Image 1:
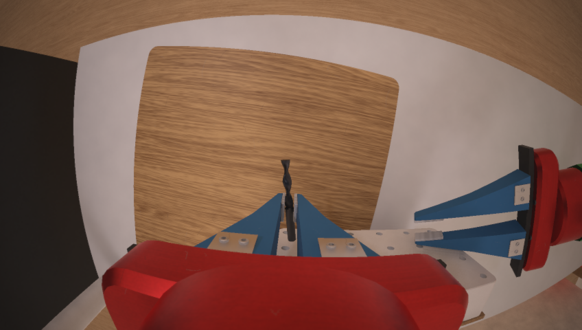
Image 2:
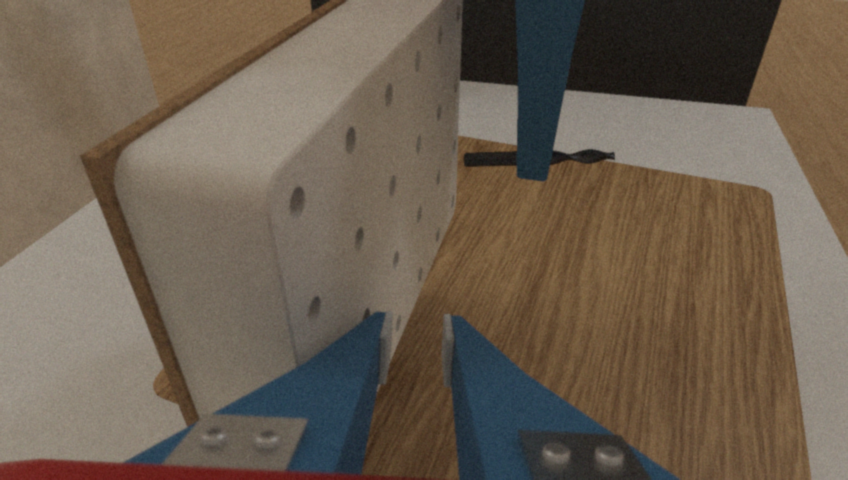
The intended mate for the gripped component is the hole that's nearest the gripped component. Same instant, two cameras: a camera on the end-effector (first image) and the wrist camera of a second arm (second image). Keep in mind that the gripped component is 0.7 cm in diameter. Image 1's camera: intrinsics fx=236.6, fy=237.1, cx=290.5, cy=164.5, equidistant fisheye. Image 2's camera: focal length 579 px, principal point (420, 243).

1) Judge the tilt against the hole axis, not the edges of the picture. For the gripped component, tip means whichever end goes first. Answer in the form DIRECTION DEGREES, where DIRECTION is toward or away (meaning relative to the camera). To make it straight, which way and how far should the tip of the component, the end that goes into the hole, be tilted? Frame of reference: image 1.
toward 6
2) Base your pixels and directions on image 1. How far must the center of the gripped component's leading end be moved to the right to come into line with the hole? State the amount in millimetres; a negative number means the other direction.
-5
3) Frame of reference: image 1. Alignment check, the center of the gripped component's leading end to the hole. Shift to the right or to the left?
left
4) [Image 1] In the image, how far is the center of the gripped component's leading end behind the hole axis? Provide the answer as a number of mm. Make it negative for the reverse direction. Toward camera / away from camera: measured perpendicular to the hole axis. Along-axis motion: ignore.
4
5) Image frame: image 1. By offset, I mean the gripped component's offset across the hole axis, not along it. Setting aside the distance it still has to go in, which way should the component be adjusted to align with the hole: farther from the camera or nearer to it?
Nearer
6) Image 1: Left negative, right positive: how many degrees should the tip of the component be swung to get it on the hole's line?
-7°
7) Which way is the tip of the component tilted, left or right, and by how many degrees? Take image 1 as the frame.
Right, 7 degrees
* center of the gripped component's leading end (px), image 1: (291, 240)
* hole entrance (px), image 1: (285, 248)
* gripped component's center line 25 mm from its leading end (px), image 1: (289, 214)
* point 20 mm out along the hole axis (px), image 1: (286, 226)
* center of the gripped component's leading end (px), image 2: (464, 159)
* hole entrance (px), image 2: (454, 146)
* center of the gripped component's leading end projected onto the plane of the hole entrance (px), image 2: (451, 158)
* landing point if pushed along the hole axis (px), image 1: (291, 246)
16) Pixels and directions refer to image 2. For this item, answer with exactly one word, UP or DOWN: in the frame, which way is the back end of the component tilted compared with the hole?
UP
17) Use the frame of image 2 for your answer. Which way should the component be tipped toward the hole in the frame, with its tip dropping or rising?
rising
